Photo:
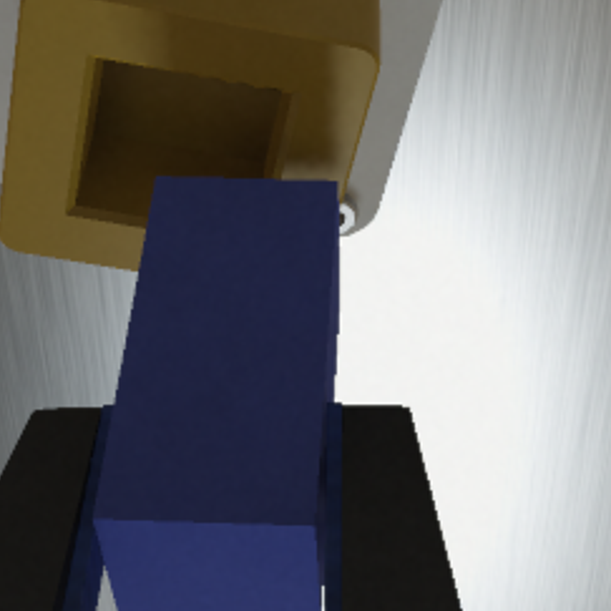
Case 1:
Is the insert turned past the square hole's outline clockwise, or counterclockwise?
counterclockwise
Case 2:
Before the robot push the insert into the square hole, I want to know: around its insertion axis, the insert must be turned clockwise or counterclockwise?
Clockwise
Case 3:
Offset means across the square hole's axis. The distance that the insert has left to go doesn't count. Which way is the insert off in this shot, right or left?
It's off to the right.
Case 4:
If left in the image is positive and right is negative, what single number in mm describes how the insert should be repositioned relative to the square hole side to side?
+7.8 mm
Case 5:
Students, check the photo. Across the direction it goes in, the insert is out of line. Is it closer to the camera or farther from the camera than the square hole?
Farther
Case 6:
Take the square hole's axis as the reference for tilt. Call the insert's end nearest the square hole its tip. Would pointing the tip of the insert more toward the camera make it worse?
Yes
